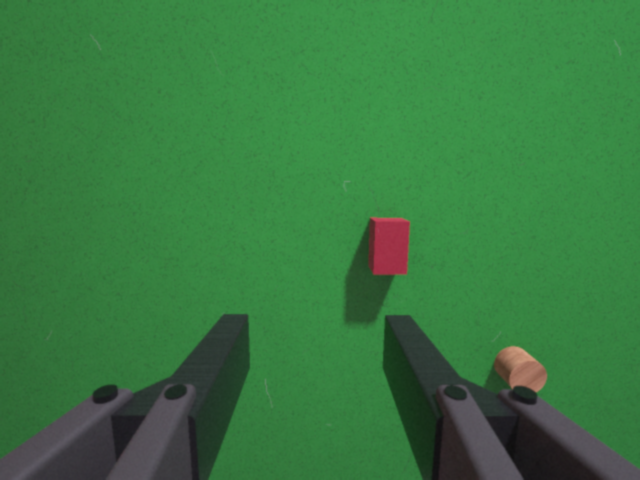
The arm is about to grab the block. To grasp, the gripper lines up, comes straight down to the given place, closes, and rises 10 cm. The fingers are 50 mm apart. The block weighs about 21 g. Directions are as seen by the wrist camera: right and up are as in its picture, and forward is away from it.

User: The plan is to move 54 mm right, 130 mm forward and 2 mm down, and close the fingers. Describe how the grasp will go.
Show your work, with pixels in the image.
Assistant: Open fingertips: (355, 291) and (419, 291)
Their height above the table: 11 mm
Way in: clear.
Between the pads: nothing. They close 6 mm to the side of it.
Answer: The fingers miss it, and close on air.

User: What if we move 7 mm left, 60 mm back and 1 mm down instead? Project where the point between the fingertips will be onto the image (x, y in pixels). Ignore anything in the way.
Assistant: (274, 449)

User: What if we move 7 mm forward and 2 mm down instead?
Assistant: (316, 340)

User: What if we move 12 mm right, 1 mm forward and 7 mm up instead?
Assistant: (348, 322)

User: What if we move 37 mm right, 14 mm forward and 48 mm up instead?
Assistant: (405, 216)

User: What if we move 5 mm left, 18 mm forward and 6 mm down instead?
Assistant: (306, 342)

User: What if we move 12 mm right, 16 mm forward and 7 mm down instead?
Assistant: (346, 345)

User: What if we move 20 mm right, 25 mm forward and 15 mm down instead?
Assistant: (361, 358)

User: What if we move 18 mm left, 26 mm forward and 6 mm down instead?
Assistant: (277, 336)
